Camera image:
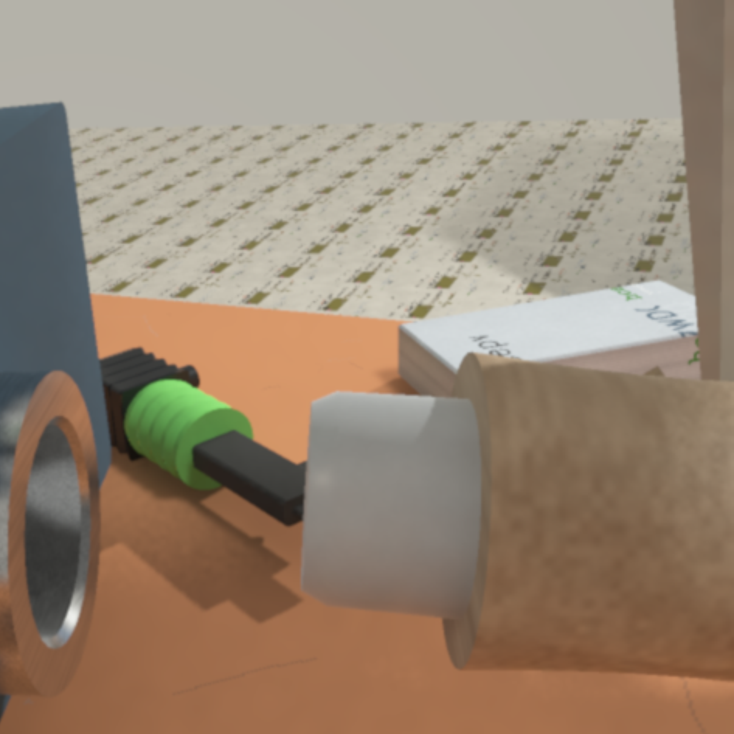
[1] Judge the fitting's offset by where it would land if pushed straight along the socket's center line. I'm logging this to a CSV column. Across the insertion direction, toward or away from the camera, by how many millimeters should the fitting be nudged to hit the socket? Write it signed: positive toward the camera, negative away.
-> 5.2

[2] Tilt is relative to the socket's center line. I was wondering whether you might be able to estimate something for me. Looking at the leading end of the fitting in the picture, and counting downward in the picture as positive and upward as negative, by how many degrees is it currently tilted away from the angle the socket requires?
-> -4°

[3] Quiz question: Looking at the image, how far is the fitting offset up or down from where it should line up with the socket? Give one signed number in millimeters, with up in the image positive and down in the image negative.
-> +4.4 mm

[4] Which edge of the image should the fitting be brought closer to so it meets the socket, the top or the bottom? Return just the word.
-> bottom

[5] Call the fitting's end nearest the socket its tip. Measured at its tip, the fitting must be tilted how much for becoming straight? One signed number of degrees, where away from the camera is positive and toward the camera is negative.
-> +4°

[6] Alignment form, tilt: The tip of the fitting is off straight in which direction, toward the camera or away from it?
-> The tip is off straight by 4° toward the camera.

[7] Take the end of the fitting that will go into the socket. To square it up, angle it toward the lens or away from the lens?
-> Away from the lens
